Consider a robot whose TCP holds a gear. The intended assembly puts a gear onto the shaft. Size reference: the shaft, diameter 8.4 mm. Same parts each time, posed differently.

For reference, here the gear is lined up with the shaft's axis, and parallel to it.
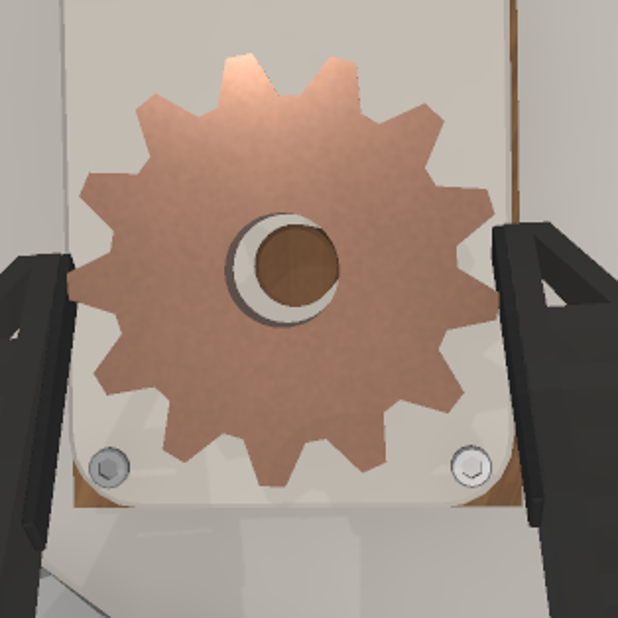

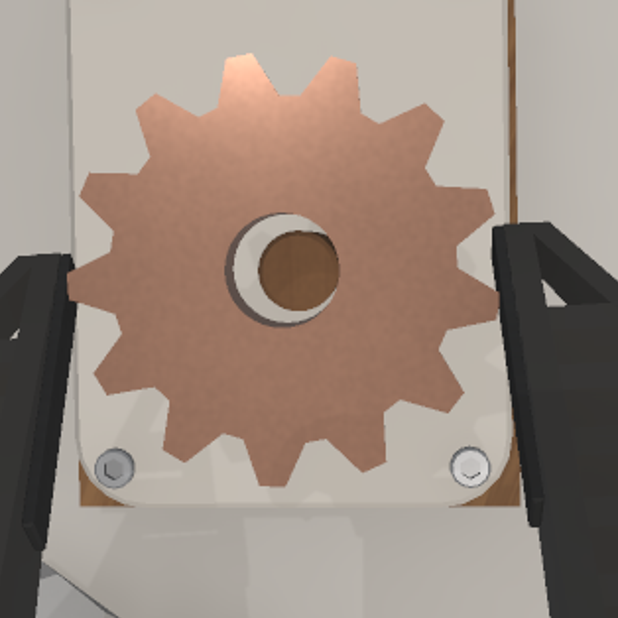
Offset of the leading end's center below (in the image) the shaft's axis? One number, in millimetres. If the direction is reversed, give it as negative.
-0.6

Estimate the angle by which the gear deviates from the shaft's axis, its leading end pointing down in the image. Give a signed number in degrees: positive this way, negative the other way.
0

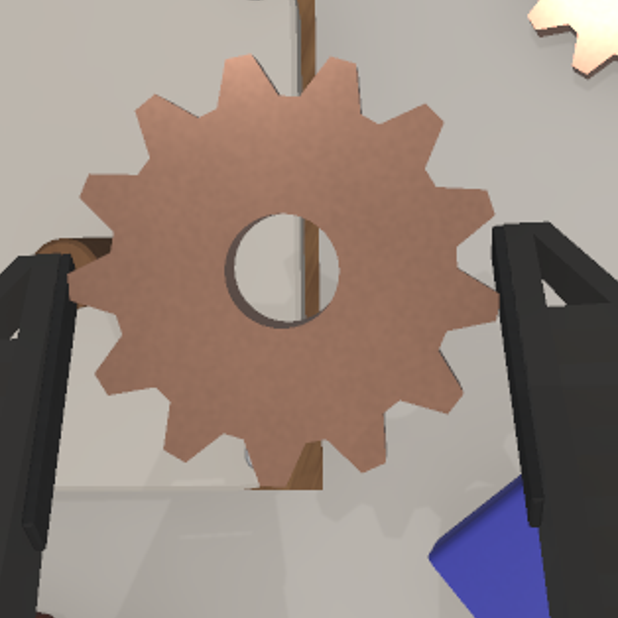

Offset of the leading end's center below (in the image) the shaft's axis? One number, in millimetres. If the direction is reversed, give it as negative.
-1.7

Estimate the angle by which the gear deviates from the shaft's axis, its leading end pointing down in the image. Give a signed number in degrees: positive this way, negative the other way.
-1

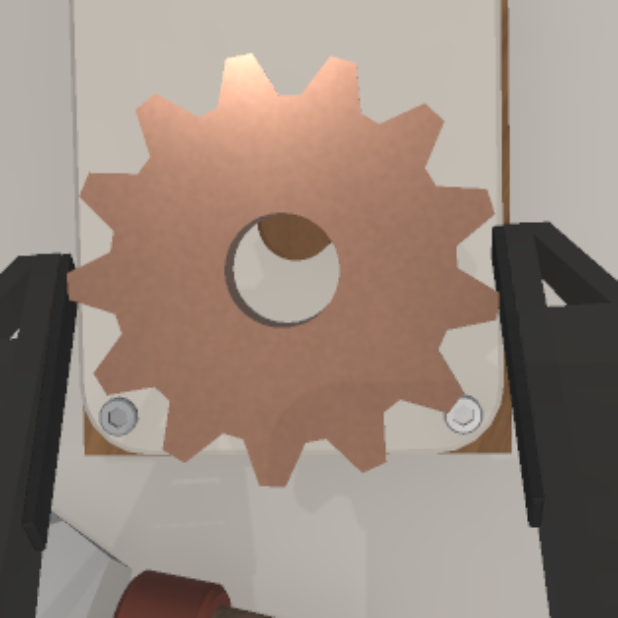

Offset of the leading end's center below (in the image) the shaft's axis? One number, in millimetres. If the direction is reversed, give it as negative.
4.0

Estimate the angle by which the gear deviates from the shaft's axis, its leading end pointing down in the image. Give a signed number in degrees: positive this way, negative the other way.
1
